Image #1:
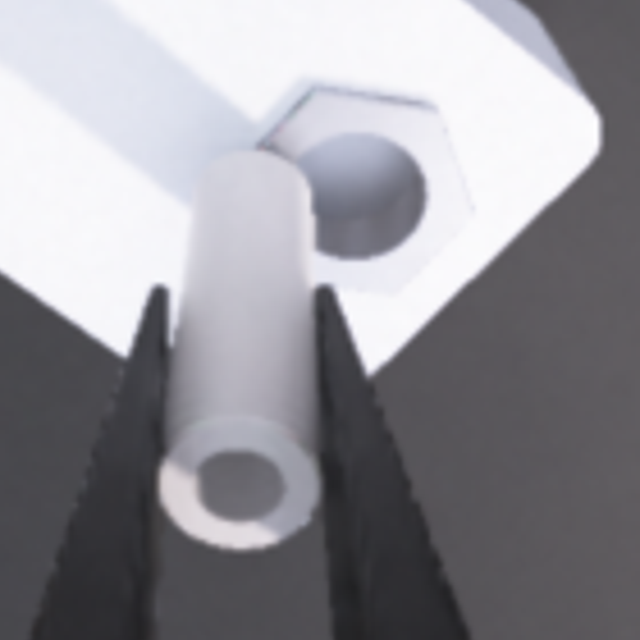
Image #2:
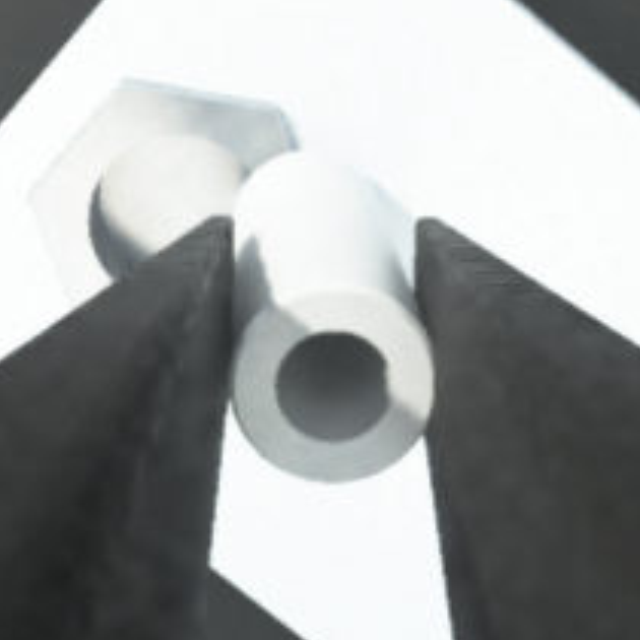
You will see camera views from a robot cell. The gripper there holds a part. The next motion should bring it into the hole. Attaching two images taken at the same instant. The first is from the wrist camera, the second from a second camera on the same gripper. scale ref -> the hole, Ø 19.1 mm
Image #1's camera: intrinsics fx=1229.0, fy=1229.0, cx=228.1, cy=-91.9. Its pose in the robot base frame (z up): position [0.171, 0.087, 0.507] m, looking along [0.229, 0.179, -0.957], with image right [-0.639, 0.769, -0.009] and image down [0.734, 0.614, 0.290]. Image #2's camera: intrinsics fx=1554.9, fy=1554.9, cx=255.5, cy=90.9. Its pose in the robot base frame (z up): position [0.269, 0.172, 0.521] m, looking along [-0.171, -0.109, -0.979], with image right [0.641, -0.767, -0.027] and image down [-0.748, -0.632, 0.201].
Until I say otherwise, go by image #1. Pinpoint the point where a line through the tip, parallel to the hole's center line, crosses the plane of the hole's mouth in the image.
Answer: (251, 199)
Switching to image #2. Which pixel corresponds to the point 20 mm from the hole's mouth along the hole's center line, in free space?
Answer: (161, 284)
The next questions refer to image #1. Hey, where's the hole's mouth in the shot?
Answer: (355, 197)
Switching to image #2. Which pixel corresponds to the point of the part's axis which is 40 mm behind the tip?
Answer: (328, 350)
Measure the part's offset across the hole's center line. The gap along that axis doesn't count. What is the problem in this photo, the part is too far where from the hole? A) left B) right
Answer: B
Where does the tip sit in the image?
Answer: (307, 224)
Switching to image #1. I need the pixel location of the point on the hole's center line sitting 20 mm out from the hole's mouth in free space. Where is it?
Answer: (371, 286)
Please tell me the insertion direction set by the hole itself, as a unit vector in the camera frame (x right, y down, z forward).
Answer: [0.01, -0.29, 0.96]
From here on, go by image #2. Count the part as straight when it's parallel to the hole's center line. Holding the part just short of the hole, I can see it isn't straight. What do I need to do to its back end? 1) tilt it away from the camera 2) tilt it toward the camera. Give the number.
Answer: 1
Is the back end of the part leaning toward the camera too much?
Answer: Yes
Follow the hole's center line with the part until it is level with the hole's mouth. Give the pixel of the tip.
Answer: (307, 222)
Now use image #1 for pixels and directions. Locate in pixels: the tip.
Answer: (251, 202)
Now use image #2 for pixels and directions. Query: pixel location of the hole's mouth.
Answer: (177, 223)
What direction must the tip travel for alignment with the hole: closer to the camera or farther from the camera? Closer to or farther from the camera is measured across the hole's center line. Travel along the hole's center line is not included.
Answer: Farther
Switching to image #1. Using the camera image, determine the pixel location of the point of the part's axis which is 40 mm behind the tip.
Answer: (241, 423)
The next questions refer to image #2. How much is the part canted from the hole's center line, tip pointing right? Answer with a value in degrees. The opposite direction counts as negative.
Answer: -1.7
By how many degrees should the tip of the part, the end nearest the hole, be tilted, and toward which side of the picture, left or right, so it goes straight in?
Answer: 1.7° to the right
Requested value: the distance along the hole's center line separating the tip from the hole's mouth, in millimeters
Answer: 1 mm
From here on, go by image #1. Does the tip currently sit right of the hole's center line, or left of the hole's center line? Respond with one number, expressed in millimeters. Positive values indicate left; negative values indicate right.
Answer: +14
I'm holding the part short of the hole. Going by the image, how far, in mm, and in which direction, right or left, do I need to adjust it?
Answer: 14 mm, right
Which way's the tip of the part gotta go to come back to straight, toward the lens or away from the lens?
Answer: Away
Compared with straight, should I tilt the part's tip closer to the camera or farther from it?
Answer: Farther from the camera.
